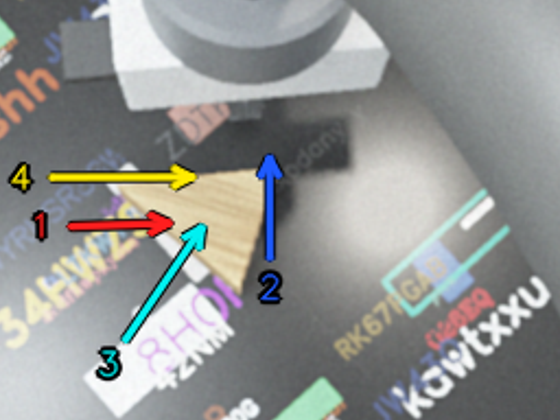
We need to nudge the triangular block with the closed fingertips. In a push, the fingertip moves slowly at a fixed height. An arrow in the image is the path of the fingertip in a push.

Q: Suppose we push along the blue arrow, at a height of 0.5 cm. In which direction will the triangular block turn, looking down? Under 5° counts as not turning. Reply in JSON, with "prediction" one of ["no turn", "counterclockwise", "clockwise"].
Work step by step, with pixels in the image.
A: The push goes from (270, 257) to (269, 158).
In the image, it goes mostly up.
The center of mass is at (210, 219). Projected to the push's height, it's at (211, 223).
The push's line passes right of the center of mass.
Pushing up, right of the center of mass, turns it counterclockwise.
Answer: {"prediction": "counterclockwise"}
